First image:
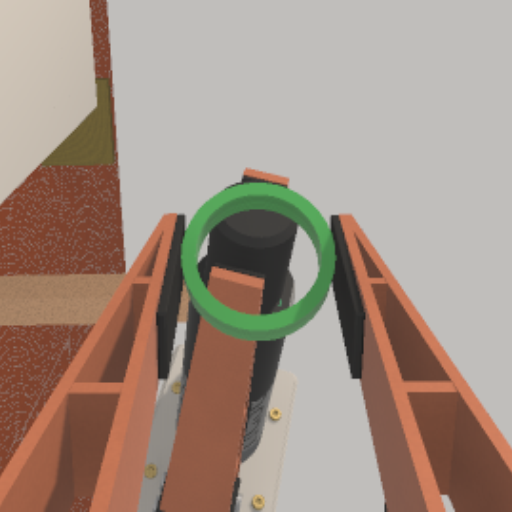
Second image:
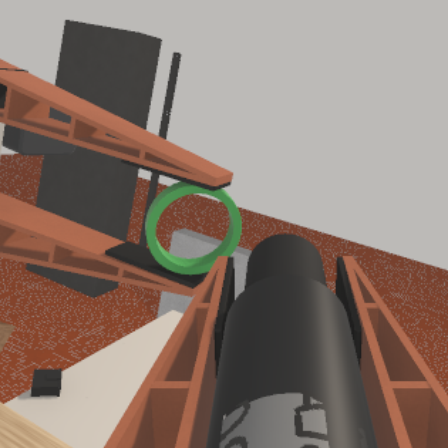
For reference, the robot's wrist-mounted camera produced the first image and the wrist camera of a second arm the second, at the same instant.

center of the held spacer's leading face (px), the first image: (257, 264)
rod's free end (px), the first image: (256, 208)
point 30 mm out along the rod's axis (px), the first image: (270, 129)
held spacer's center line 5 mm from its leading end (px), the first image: (258, 256)
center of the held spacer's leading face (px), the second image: (195, 230)
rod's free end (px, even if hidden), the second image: (284, 265)
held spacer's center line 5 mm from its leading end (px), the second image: (193, 225)
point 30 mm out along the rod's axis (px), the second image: (283, 228)
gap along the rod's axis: 16.4 mm
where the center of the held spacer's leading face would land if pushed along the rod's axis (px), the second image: (188, 251)
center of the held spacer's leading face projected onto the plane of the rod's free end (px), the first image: (250, 307)

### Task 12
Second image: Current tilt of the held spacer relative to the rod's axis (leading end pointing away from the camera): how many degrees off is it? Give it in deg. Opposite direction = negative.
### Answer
-5

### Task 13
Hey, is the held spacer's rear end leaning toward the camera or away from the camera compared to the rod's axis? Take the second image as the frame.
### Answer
away

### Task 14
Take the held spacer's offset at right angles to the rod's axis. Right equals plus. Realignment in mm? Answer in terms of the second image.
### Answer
32.6 mm

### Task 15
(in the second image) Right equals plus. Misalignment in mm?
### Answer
-32.6 mm

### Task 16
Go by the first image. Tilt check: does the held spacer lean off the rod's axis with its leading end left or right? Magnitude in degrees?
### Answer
right, 3°
